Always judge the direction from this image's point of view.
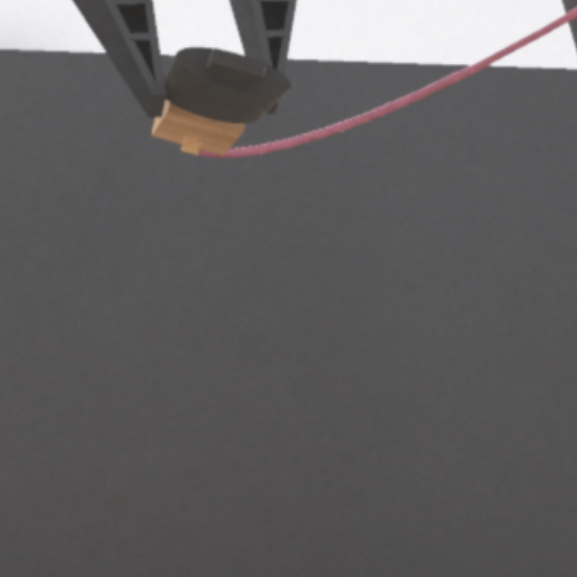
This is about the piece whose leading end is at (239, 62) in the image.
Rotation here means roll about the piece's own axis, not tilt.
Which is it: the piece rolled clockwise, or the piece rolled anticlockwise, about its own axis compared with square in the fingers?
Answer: Clockwise

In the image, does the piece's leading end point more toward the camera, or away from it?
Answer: Toward
